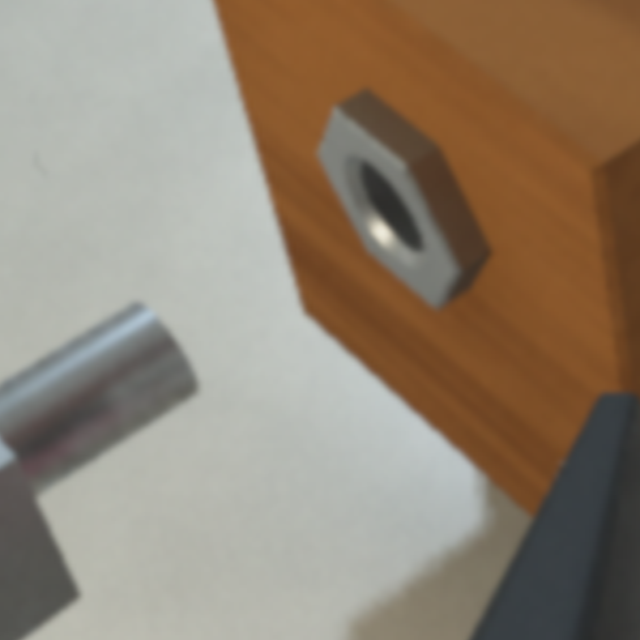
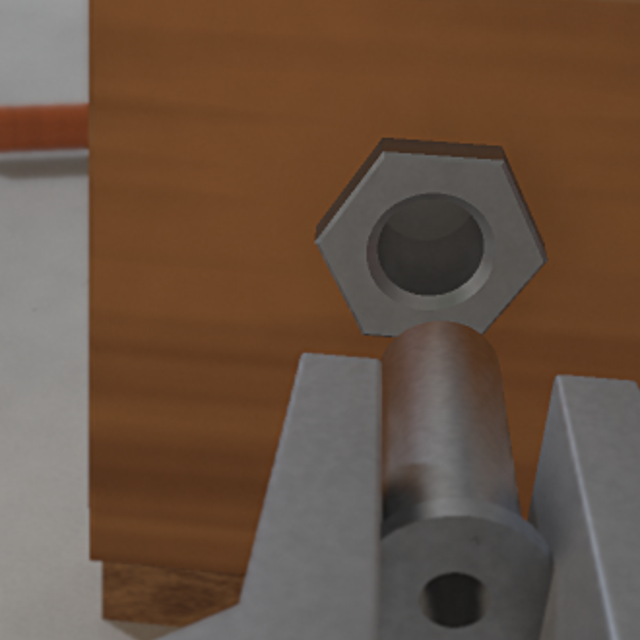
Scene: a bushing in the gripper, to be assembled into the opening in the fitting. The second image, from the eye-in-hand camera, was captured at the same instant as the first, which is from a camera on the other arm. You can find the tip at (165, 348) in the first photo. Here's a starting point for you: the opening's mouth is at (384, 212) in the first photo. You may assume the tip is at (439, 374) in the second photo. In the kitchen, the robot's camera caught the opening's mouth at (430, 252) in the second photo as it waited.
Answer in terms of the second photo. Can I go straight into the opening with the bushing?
Yes. It's lined up and straight, so push it straight in.
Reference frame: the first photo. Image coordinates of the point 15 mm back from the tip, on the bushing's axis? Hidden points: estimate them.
(20, 438)
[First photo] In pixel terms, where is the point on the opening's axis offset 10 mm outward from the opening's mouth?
(299, 265)
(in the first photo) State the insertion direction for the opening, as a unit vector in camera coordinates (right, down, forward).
[0.70, -0.53, 0.48]
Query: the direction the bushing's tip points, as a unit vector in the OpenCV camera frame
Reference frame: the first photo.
[0.70, -0.53, 0.48]
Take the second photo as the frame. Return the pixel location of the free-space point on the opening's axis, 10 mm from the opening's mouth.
(433, 297)
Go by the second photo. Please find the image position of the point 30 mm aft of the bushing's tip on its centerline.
(454, 592)
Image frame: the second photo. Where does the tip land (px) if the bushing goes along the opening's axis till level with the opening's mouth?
(430, 252)
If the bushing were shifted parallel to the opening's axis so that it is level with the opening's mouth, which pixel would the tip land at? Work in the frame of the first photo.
(384, 212)
